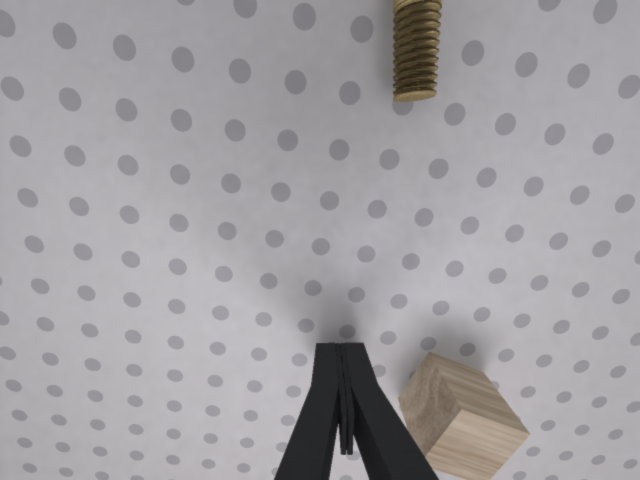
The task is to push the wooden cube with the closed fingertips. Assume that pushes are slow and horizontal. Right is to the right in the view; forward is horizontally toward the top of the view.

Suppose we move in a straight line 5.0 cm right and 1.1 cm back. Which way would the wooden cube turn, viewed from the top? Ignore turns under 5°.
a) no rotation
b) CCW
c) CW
c

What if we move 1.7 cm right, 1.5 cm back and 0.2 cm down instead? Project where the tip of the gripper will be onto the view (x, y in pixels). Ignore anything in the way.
[370, 380]

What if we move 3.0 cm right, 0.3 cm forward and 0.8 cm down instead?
[393, 344]
